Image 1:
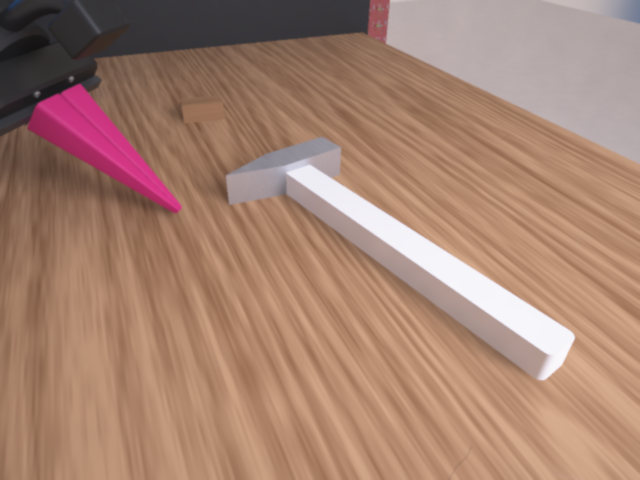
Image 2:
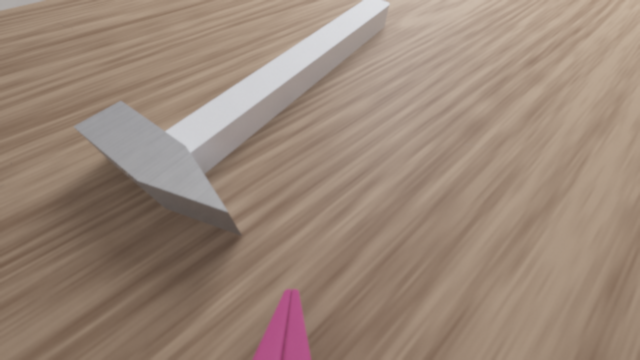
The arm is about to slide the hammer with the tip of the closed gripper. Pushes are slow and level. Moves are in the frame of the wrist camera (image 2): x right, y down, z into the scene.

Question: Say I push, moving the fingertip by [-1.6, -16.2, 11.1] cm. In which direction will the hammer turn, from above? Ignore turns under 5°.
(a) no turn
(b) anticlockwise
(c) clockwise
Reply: b

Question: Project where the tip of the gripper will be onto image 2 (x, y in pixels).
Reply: [288, 52]

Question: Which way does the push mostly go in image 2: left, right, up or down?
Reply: up
